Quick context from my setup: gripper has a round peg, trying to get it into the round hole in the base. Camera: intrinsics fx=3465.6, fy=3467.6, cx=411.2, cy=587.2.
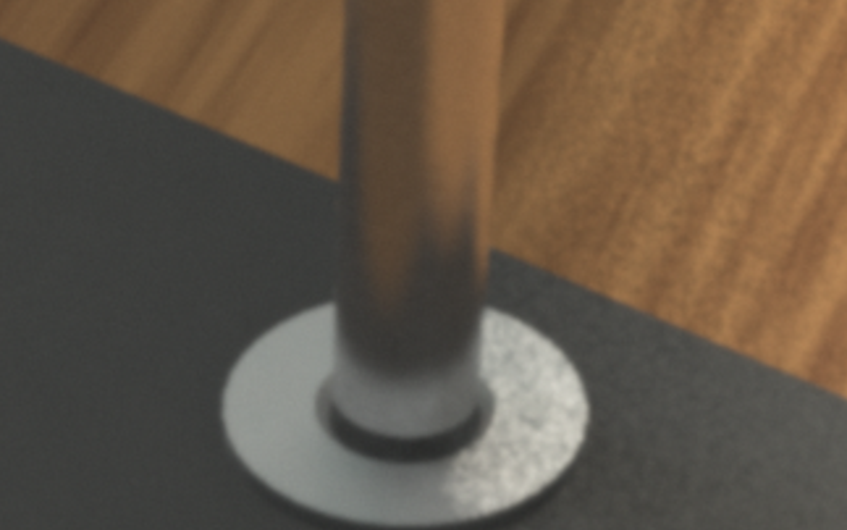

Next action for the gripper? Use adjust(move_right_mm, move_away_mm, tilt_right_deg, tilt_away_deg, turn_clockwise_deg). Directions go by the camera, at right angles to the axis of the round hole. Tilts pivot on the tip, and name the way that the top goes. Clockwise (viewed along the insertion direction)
adjust(0.0, 0.0, -1, -1, 0)
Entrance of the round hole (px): [405, 405]
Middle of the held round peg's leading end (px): [405, 390]
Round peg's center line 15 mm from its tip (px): [415, 173]
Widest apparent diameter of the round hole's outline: 153 px
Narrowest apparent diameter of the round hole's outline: 97 px
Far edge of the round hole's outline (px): [405, 357]
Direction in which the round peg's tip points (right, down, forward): [-0.04, 0.75, 0.66]
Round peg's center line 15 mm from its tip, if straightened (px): [409, 176]
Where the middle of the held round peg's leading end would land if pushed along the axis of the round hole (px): [405, 405]
